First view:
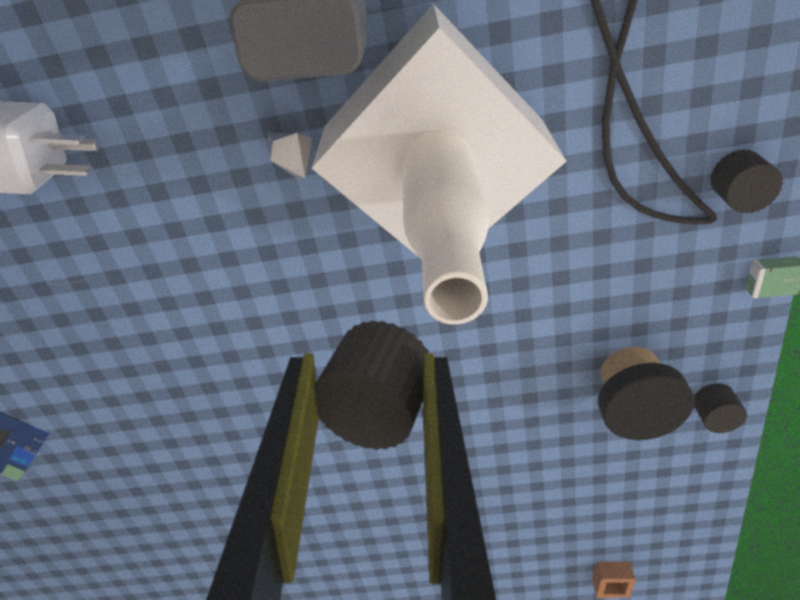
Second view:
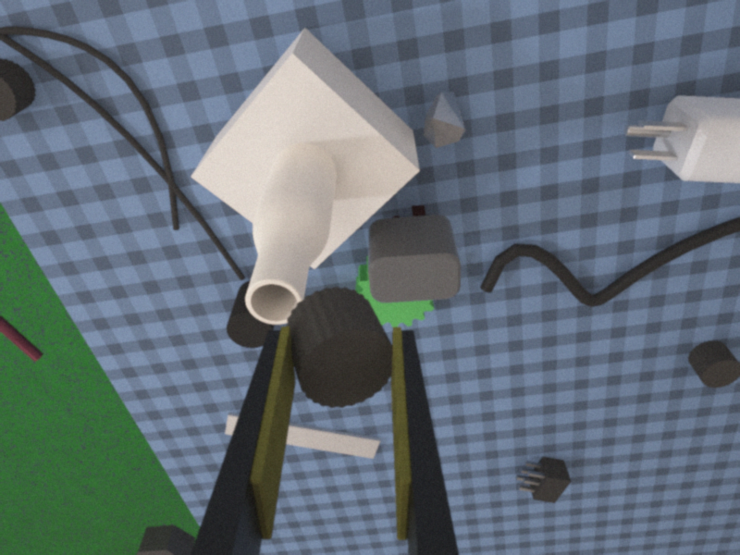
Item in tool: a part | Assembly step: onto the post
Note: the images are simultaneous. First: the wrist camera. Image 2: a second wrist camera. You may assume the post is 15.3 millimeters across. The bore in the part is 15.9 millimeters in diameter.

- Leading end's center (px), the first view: (386, 359)
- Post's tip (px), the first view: (455, 299)
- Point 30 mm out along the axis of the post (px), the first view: (466, 385)
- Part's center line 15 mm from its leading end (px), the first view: (363, 406)
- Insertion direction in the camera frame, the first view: [0.01, -0.57, 0.82]
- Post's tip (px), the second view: (273, 303)
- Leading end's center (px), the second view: (330, 325)
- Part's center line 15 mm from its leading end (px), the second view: (346, 365)
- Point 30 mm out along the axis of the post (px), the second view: (254, 384)
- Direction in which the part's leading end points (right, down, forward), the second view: [-0.29, -0.52, 0.81]
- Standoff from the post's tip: 15.8 mm
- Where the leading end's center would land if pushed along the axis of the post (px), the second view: (334, 286)
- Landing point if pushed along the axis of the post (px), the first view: (387, 317)
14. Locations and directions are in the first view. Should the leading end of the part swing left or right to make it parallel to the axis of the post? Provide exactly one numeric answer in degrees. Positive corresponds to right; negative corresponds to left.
-17
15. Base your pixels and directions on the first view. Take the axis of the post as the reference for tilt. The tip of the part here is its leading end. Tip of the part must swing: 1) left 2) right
1
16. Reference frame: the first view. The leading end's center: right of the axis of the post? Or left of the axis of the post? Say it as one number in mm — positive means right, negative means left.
-16.6
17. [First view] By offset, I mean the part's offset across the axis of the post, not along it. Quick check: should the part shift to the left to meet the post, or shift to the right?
It should shift to the right.
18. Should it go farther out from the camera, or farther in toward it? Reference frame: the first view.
Farther in toward the camera, 4.4 mm.
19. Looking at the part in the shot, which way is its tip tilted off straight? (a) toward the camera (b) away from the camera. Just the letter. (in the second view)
b
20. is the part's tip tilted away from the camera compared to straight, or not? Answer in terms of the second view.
yes
